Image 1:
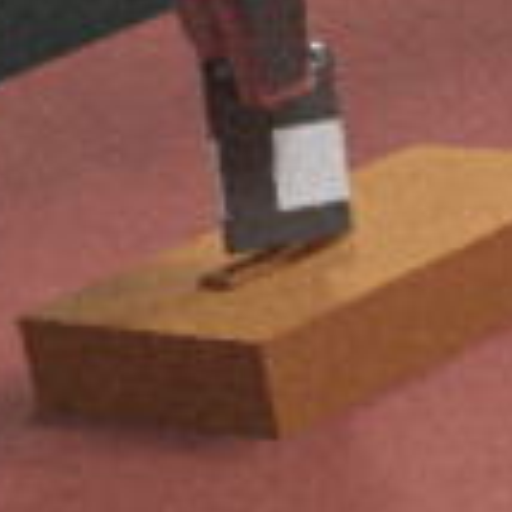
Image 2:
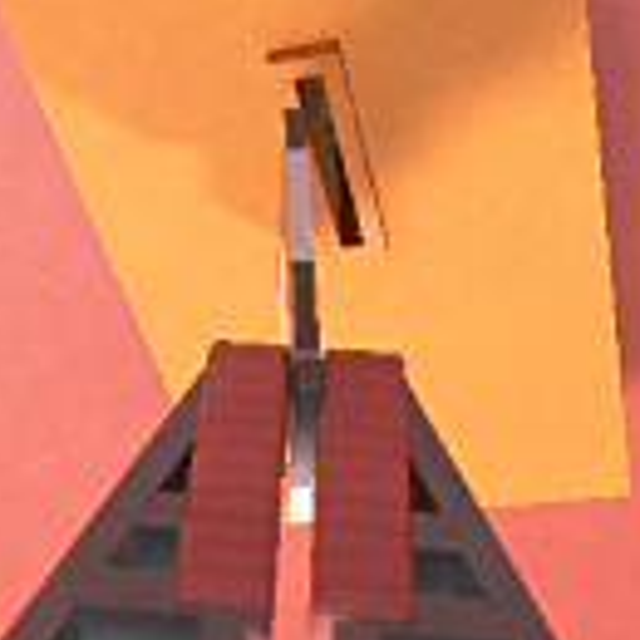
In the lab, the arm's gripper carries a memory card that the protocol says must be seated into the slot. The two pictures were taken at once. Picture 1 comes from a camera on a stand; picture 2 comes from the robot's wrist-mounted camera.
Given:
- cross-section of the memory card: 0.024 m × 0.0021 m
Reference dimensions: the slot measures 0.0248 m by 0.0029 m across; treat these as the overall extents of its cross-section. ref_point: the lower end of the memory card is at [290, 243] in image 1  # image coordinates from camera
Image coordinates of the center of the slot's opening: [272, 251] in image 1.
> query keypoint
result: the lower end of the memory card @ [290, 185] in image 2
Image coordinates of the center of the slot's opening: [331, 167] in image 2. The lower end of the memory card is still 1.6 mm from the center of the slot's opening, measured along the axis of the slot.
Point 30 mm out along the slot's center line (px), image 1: [236, 77]
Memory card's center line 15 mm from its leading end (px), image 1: [278, 154]
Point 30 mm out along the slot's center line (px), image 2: [331, 394]
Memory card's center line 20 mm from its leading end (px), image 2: [298, 344]
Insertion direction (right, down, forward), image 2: [0.07, -0.66, 0.75]
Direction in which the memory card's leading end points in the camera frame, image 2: [0.01, -0.74, 0.67]
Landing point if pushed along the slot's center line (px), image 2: [290, 175]
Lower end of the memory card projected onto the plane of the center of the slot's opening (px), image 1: [292, 252]
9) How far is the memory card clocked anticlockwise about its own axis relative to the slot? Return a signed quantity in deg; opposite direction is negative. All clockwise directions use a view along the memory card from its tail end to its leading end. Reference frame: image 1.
-14
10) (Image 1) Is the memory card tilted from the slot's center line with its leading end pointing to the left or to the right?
Left
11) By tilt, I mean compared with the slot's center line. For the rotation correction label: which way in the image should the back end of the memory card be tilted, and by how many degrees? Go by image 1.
Left, 4°
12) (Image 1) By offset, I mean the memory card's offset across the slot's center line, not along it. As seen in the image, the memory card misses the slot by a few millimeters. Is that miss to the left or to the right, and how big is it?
To the right, 3 mm
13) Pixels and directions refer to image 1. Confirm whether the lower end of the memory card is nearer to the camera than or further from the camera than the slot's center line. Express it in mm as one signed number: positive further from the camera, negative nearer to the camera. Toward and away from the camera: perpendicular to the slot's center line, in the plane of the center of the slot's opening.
-3
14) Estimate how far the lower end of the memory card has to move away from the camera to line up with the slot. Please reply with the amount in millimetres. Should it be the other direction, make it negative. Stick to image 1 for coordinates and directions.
3
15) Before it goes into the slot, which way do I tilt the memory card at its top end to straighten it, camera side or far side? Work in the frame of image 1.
Camera side
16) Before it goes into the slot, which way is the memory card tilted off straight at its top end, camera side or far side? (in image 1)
Far side
